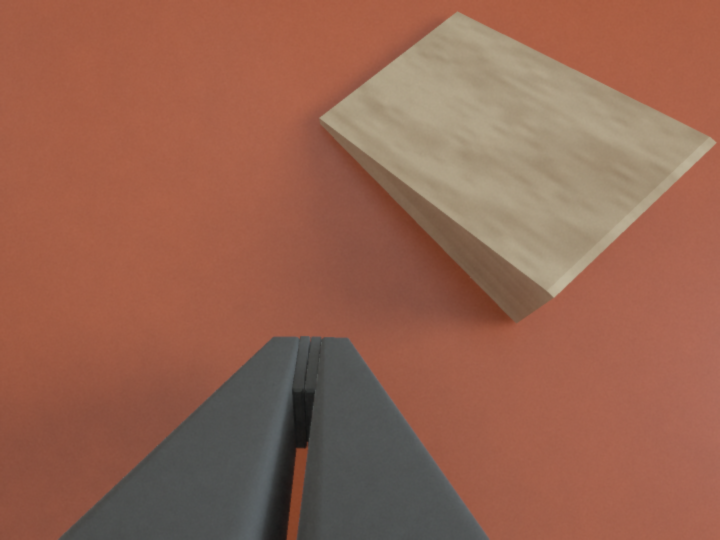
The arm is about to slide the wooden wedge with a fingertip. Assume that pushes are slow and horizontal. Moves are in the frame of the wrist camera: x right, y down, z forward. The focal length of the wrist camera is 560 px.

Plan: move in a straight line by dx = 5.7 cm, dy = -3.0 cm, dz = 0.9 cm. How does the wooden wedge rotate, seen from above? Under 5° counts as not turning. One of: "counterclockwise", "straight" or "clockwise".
counterclockwise

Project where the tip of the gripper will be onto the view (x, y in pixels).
[556, 232]

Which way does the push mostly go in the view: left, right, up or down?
right

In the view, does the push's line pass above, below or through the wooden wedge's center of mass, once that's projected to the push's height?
Below it

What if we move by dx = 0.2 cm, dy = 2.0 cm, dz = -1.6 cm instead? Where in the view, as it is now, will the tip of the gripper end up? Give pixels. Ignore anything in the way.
[316, 482]

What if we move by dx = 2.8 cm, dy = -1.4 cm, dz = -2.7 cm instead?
[464, 310]
